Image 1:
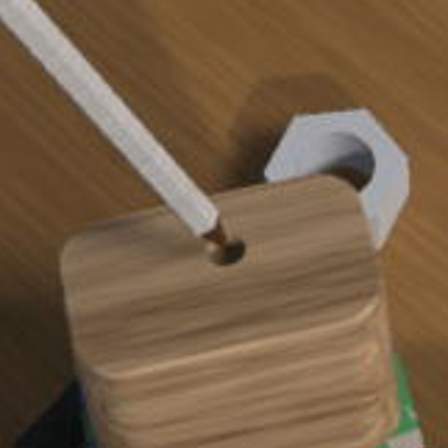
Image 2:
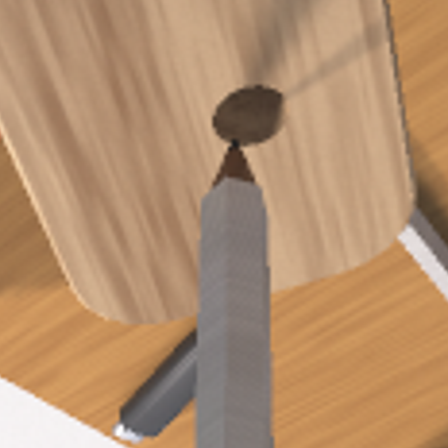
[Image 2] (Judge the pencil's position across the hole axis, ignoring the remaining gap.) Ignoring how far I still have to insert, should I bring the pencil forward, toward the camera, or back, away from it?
I should bring it forward.
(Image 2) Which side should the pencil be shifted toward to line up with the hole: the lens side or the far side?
the lens side
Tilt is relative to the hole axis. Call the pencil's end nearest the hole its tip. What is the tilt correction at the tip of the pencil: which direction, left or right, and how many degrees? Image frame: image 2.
Left, 7°
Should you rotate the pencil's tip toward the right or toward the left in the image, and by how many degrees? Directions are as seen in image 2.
Toward the left, 7°
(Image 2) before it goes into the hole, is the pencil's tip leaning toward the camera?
no
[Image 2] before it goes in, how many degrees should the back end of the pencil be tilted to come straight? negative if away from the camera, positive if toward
-19°
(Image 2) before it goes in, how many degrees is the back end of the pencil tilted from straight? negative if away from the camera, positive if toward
+19°
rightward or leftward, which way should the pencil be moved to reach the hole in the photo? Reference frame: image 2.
rightward
